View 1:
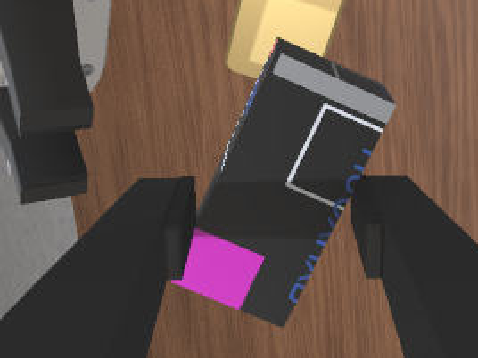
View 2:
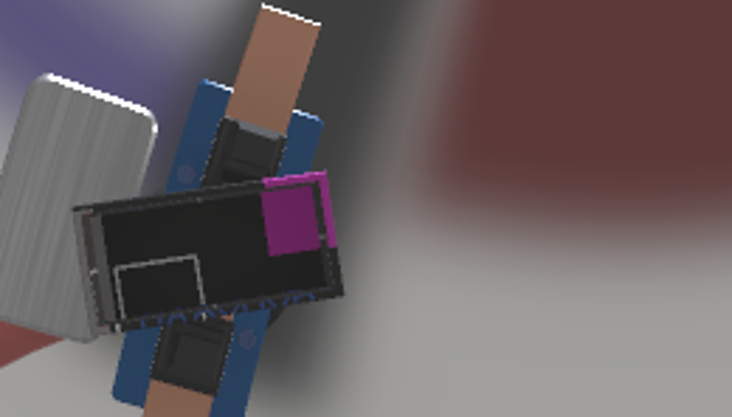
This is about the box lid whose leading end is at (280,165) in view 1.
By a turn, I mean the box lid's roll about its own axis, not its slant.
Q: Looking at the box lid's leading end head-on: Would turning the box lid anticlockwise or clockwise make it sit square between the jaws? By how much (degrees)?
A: 25° clockwise
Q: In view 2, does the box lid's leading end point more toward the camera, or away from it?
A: toward
